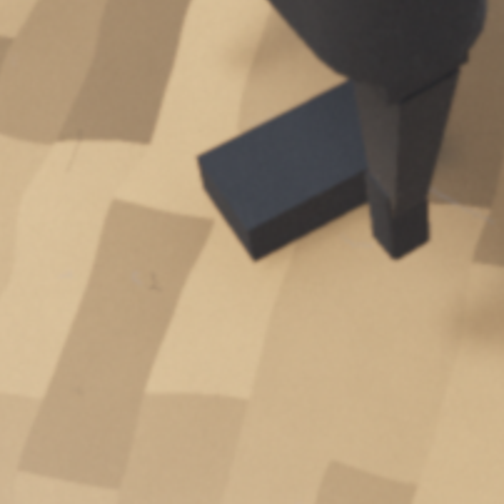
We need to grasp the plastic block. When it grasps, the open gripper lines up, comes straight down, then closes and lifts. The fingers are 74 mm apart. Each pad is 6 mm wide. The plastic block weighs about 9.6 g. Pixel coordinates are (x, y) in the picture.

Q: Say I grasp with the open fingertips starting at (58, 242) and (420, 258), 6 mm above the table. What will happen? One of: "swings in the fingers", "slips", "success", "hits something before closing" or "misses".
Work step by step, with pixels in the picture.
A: Way in: clear.
The fingers overlap it by 6 mm from their tips.
They meet a corner or a slope.
That's too steep for friction to hold.
Answer: slips
